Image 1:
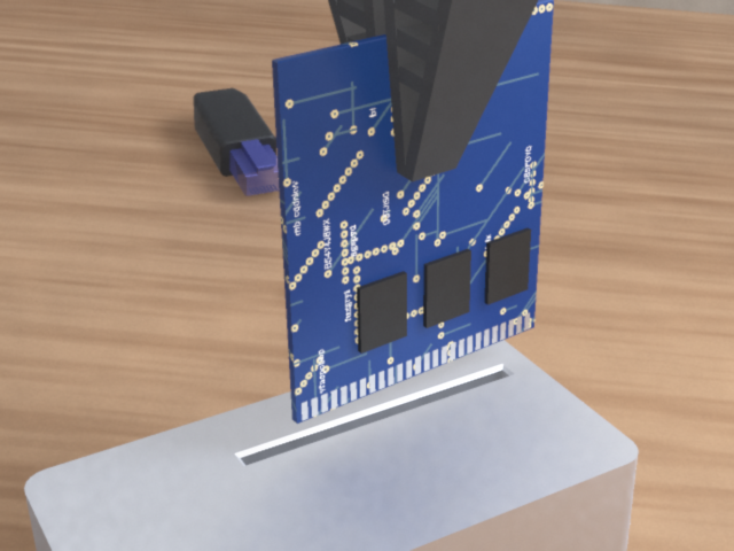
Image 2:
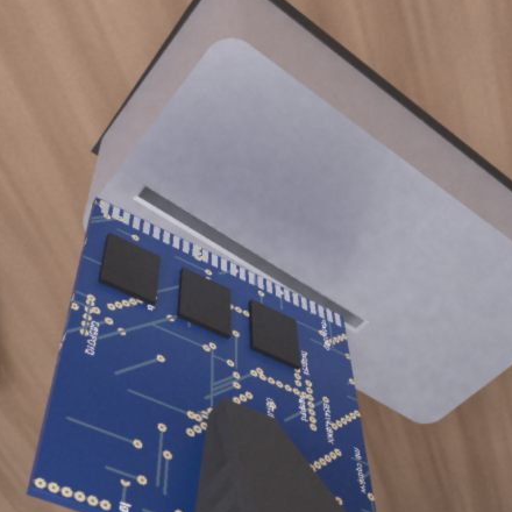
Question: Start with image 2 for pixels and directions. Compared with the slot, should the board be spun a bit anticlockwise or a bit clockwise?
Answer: clockwise

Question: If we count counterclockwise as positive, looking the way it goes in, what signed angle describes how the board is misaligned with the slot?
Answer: 6°

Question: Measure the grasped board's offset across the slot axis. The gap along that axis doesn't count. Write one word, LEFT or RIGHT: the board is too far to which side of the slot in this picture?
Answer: LEFT

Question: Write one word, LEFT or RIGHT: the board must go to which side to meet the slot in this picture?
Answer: RIGHT

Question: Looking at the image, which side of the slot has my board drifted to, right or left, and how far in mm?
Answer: Left, 6.4 mm

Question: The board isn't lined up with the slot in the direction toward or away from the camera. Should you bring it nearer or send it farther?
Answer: Farther

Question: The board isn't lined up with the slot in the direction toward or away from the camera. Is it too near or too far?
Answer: Too near
